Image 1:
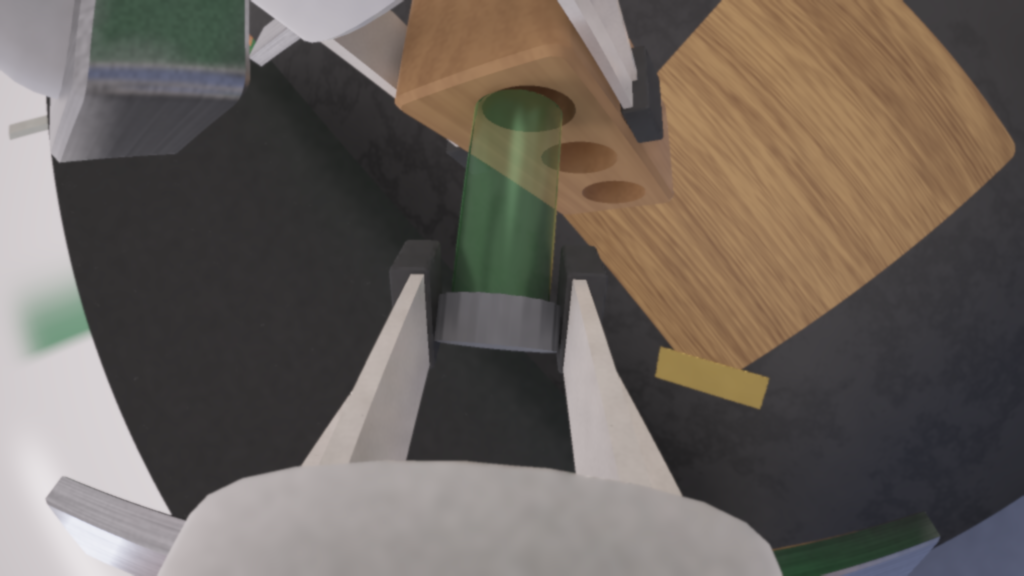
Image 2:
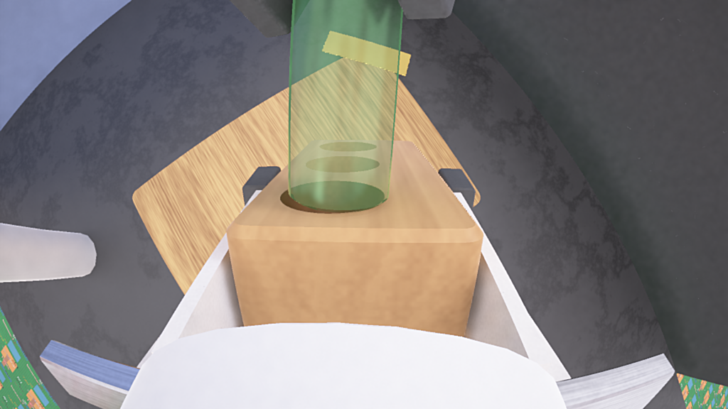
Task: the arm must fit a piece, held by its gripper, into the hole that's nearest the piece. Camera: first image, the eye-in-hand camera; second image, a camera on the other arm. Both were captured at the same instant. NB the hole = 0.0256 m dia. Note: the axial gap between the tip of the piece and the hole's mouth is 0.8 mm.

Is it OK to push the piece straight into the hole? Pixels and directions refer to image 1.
No. Swing the piece's rear end 3 deg right, pivoting on its tip. Move the piece 2.8 mm right and 1.2 mm away from the camera. Then slide it straight in.
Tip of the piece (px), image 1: [518, 110]
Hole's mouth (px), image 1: [528, 110]
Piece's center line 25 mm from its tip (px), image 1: [510, 195]
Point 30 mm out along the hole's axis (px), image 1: [526, 213]
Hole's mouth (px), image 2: [332, 194]
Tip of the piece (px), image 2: [338, 194]
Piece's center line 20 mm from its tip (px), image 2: [342, 110]
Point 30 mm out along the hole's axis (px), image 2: [331, 69]
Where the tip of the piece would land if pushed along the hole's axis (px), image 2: [338, 198]
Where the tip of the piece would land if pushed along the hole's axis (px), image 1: [518, 108]
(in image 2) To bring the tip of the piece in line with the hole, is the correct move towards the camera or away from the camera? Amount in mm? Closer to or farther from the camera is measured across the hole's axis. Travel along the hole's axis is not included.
2.6 mm away
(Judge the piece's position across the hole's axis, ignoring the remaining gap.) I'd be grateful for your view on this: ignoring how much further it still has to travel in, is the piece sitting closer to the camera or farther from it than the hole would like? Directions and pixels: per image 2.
closer
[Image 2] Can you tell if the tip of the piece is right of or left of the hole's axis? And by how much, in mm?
1.5 mm right
